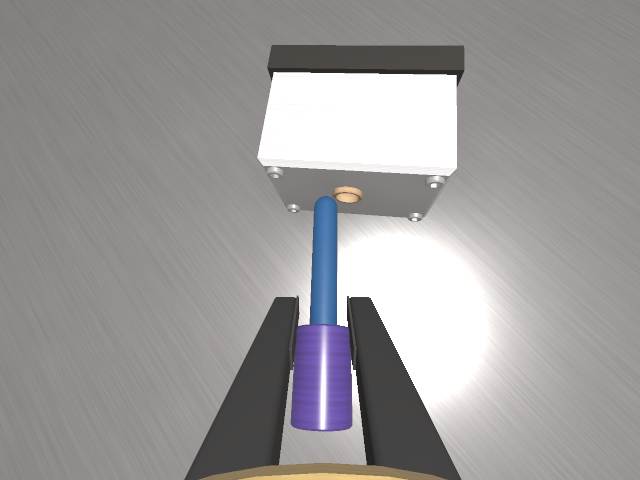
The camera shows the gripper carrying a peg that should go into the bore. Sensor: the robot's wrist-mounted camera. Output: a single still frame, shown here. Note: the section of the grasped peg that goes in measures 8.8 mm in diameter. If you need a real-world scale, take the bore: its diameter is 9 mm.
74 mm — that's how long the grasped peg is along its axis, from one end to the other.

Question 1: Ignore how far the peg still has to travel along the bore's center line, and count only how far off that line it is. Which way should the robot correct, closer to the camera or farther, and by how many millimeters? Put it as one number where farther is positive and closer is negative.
+5 mm

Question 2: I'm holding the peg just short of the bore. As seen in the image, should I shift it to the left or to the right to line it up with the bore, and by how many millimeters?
To the right, 8 mm

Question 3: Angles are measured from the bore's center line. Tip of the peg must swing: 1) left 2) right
2

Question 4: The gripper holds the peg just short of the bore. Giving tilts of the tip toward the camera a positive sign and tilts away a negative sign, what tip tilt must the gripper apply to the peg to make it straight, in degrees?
+8°
